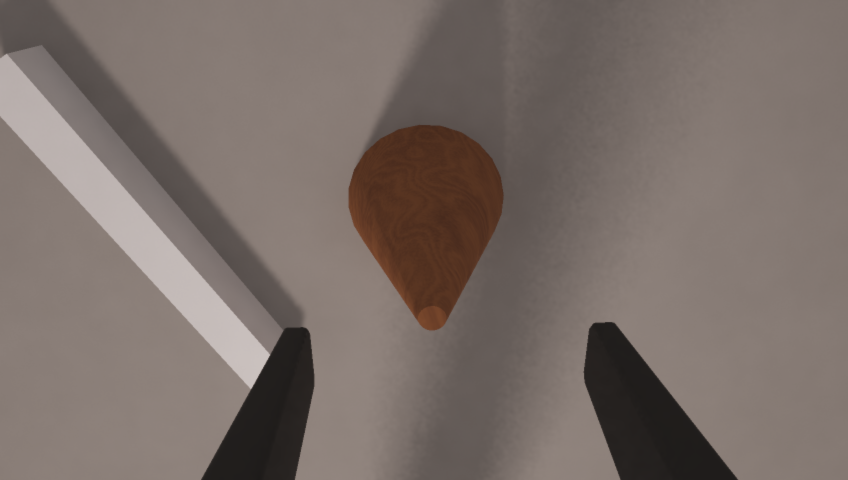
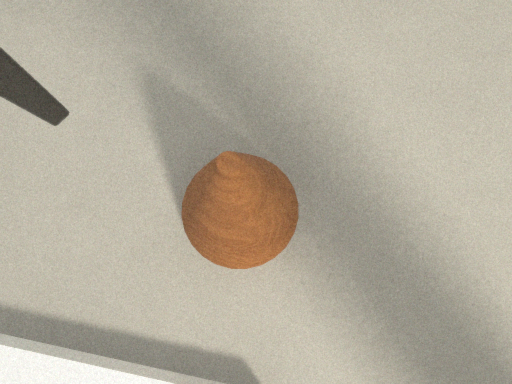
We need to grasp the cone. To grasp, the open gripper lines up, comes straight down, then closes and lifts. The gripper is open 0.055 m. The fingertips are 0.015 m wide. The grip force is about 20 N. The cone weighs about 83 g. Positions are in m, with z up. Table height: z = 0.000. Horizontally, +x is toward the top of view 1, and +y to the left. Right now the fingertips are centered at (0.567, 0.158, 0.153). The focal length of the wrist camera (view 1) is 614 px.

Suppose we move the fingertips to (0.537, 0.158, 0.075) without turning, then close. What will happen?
It's held firmly, and lifts cleanly.

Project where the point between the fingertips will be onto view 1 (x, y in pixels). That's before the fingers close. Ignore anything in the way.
(436, 289)
